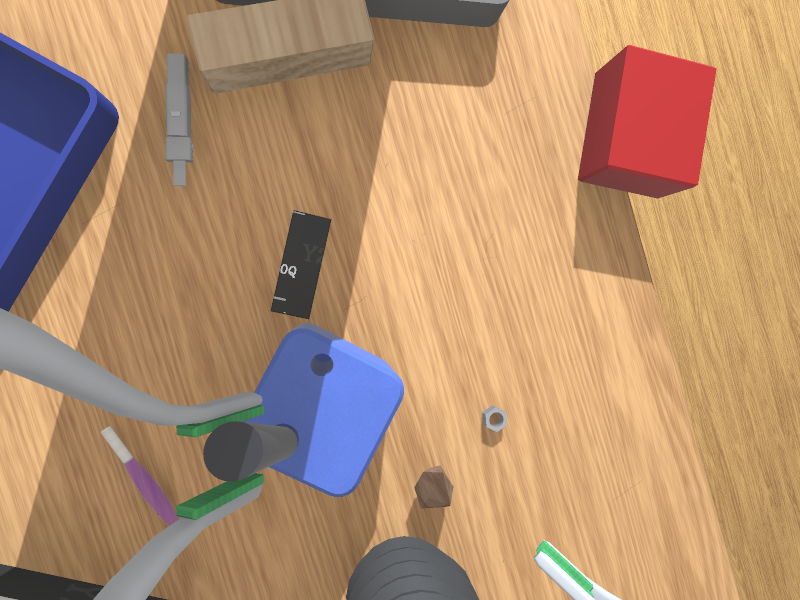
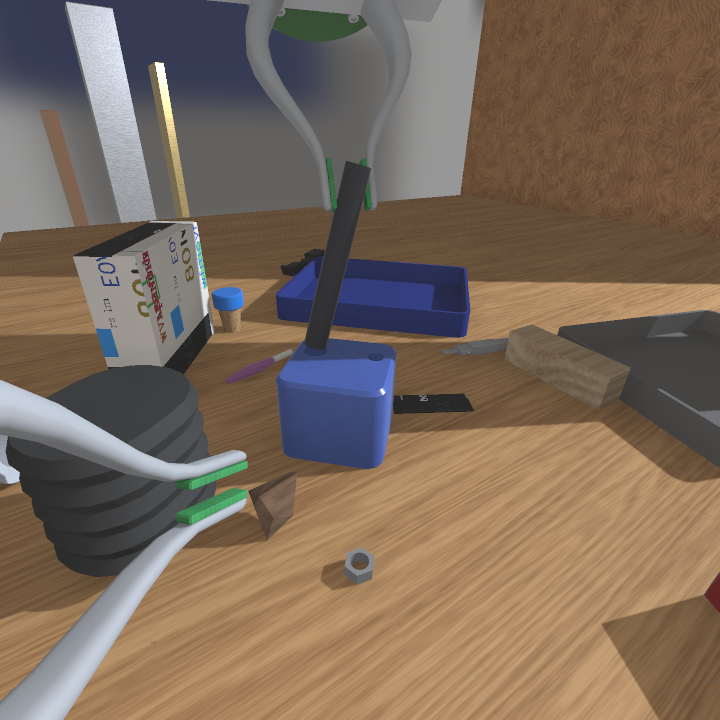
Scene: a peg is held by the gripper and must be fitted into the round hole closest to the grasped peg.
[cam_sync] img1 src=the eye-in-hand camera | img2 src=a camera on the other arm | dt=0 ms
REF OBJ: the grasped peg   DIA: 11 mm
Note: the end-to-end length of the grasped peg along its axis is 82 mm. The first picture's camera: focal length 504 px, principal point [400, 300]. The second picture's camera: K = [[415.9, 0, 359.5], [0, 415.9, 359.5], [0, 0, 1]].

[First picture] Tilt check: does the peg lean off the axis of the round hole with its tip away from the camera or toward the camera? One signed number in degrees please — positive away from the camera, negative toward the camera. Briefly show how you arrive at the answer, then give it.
Tip at [281, 442]
50 mm back along its center line: [259, 446]
If it were straight, that would be at [261, 499]
The difference has a component of 48.1 px toward the camera
At about 4.09 px/mm, that's 48.1 / 4.09 = 11.8 mm
Its back end leans asin(11.8 / 50) = 14° that way, so its tip points away from the camera
Answer: 14
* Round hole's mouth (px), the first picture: [282, 439]
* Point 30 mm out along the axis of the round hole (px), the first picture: [272, 468]
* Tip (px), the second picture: [315, 344]
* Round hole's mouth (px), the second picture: [315, 350]
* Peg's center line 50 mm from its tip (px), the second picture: [339, 242]
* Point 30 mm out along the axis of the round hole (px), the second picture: [313, 292]
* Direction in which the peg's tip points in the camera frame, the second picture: [-0.26, 0.88, 0.39]
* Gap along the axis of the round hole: 3.1 mm
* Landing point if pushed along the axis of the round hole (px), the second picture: [315, 350]
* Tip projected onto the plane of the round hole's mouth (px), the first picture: [282, 440]
